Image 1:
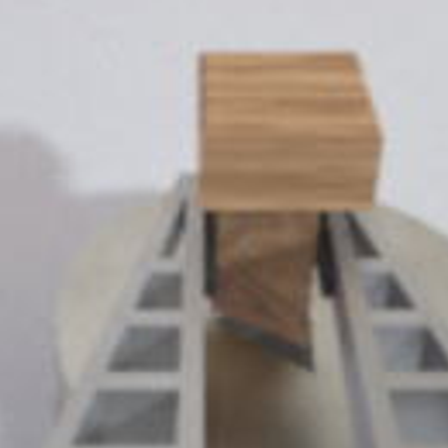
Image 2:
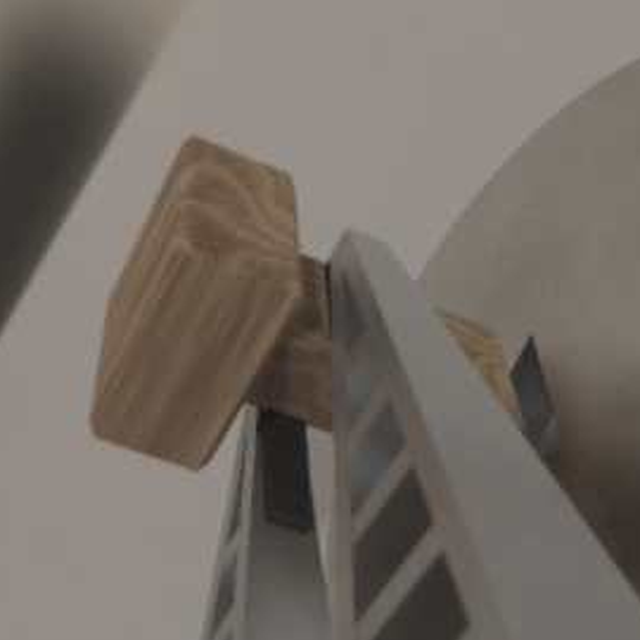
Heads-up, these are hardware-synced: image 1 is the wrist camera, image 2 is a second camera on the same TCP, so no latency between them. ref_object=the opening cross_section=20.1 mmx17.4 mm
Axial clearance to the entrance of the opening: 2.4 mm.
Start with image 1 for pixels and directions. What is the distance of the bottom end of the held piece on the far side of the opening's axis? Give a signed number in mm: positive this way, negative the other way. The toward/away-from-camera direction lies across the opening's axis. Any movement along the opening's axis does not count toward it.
1.5

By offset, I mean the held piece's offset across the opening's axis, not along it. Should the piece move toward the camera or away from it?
toward

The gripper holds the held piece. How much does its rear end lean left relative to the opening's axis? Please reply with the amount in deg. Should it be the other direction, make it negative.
7

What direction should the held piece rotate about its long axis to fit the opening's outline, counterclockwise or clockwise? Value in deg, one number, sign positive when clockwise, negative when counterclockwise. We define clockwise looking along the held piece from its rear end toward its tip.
2
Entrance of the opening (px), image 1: [278, 327]
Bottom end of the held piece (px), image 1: [271, 309]
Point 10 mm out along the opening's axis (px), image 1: [288, 284]
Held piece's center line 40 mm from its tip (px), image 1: [283, 107]
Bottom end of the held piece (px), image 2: [485, 410]
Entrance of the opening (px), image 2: [513, 419]
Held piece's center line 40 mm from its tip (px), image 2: [165, 290]
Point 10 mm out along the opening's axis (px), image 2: [443, 384]
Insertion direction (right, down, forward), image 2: [0.85, 0.42, 0.31]
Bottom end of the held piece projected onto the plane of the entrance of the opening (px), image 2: [501, 418]
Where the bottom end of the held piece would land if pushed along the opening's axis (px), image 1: [268, 319]
